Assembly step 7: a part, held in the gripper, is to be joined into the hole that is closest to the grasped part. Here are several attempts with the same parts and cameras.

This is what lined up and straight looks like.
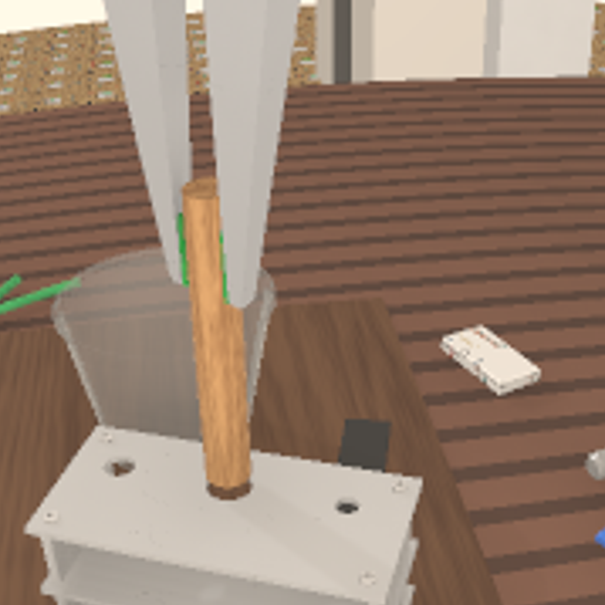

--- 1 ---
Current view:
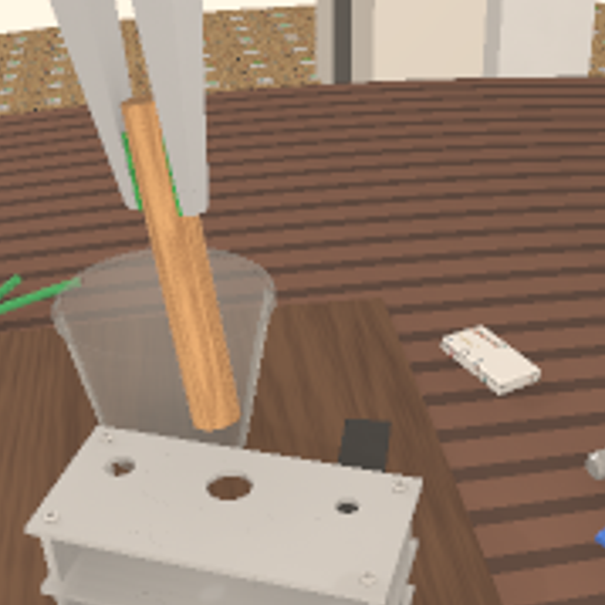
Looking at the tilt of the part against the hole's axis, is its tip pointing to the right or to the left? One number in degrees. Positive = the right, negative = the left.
7.2
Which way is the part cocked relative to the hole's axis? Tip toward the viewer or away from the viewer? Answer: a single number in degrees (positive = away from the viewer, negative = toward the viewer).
-7.4
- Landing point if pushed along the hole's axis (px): (223, 496)
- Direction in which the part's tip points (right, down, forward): [0.14, 0.83, 0.54]

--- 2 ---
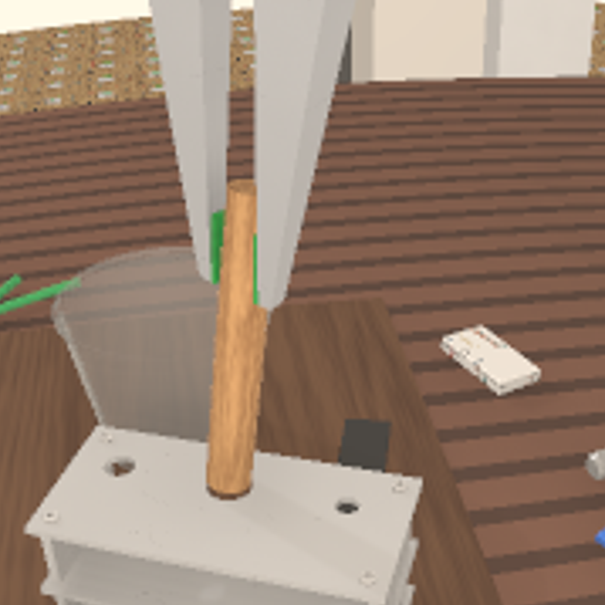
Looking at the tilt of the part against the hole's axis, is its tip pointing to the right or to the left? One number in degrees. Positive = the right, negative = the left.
-7.4
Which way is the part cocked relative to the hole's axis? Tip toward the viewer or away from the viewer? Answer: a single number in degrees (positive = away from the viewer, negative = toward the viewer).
-4.5
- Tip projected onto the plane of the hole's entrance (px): (229, 485)
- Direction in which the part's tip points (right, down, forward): [-0.11, 0.82, 0.56]

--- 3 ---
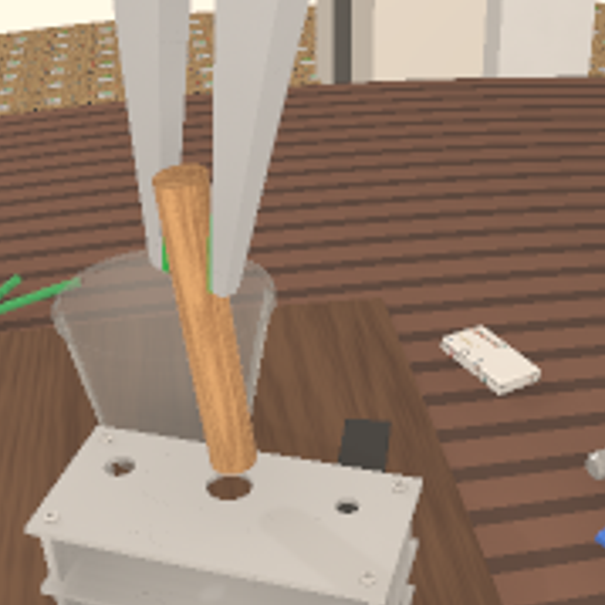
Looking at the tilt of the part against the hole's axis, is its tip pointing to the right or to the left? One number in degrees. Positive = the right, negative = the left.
5.4
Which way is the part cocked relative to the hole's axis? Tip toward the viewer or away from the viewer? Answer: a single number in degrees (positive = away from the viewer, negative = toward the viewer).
2.3
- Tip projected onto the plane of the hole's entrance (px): (235, 488)
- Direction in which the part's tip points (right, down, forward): [0.09, 0.74, 0.67]

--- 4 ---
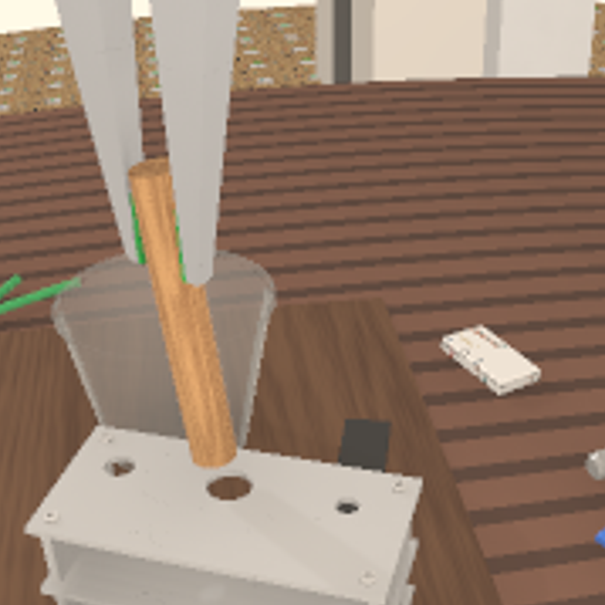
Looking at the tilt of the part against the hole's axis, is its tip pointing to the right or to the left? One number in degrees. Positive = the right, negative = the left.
6.2
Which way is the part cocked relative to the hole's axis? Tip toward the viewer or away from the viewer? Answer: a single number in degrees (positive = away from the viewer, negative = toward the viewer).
-2.1
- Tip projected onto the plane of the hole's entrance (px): (216, 478)
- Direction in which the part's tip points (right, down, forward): [0.11, 0.78, 0.61]

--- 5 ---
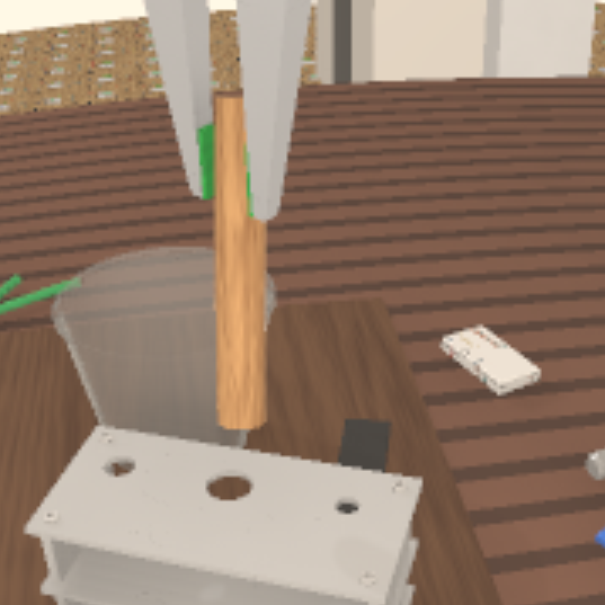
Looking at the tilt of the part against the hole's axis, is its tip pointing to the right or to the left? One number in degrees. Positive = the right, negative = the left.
-2.9
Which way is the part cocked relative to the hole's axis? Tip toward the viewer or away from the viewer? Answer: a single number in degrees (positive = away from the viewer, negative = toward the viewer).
-15.2
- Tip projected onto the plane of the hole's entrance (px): (245, 485)
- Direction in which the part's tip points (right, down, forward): [-0.02, 0.91, 0.41]

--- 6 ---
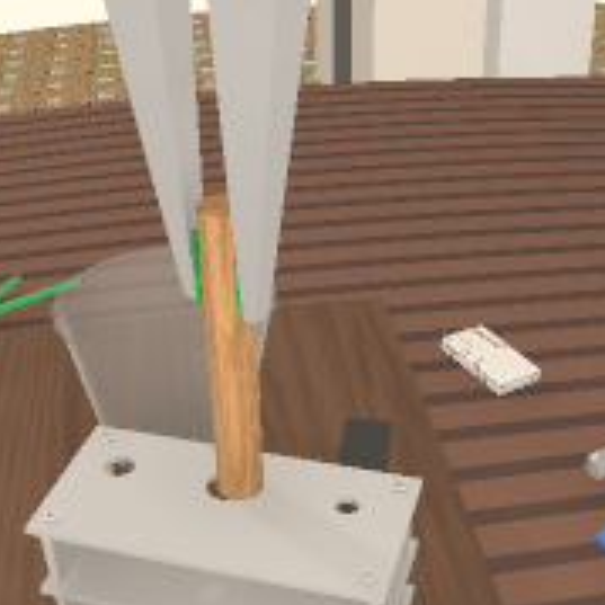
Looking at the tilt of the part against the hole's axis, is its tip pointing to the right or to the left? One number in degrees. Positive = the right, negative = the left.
0.0
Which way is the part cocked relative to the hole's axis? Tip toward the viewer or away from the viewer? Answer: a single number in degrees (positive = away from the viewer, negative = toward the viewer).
0.0
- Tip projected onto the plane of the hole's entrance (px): (241, 485)
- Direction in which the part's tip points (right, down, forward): [0.00, 0.77, 0.63]

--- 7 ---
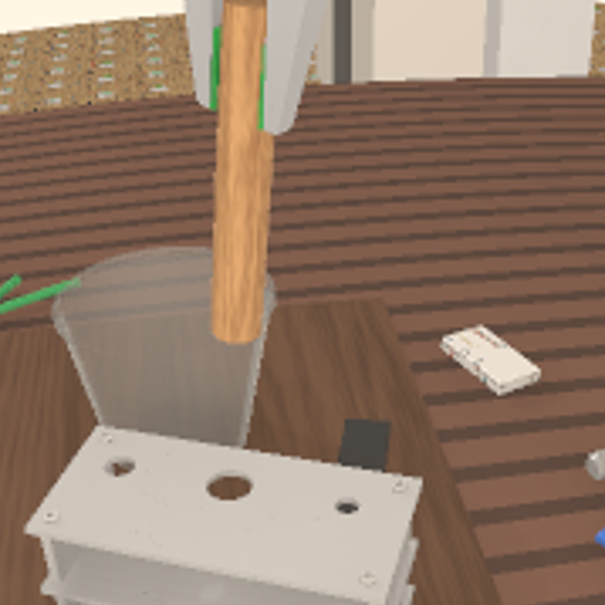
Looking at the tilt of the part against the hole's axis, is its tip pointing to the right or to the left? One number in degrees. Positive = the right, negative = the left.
-4.7
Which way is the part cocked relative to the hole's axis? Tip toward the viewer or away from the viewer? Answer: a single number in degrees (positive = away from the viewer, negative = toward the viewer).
4.2
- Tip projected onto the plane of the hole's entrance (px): (246, 487)
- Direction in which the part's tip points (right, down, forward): [-0.09, 0.73, 0.68]
